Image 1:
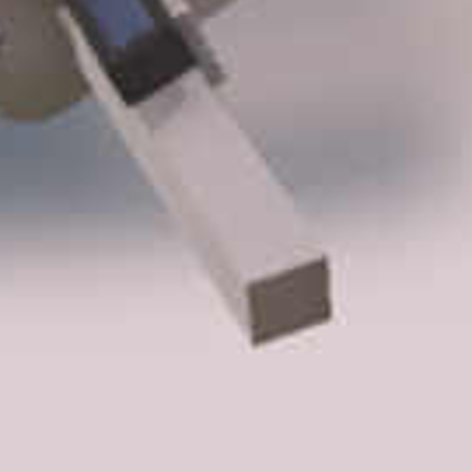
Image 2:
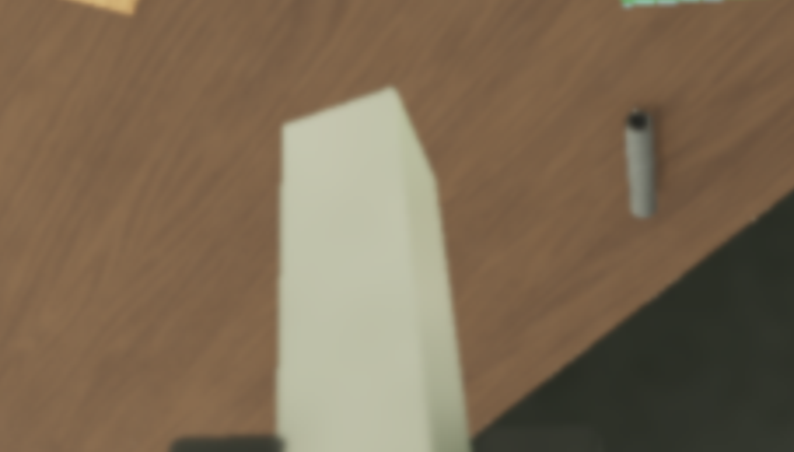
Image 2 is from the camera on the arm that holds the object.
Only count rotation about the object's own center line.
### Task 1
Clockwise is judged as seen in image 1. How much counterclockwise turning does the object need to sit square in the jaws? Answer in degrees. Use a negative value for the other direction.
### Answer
20
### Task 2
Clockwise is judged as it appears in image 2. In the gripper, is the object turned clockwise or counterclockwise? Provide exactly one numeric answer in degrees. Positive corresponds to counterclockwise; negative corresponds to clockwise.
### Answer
20
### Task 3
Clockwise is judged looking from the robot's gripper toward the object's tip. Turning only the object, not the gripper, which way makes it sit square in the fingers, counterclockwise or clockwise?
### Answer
clockwise
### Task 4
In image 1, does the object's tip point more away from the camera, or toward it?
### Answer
toward
